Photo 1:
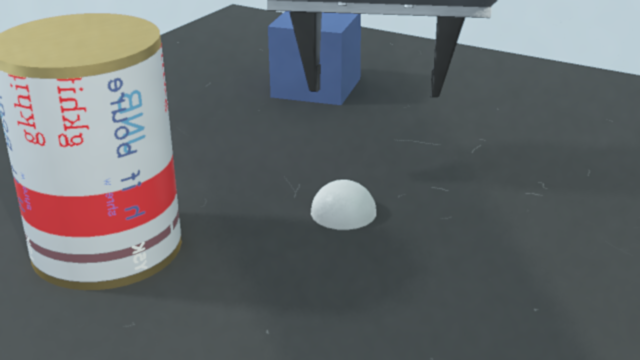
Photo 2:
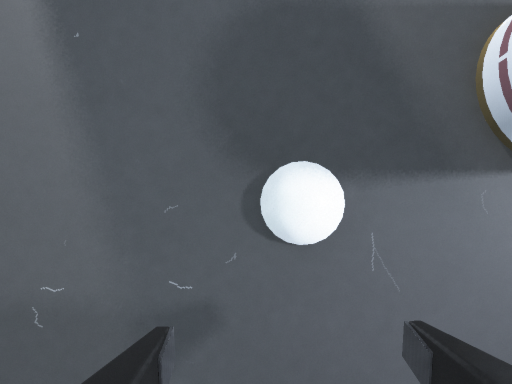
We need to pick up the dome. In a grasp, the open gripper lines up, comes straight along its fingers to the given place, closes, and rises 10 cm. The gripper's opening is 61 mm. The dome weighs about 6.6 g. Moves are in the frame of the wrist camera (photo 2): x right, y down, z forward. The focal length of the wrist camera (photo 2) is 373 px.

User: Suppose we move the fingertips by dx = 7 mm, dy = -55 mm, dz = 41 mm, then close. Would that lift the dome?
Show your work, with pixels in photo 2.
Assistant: Open fingertips: (218, 154) and (379, 151)
Their height above the table: 17 mm
Way in: clear.
Between the pads: nothing. They close 3 mm to the side of it.
Answer: No.
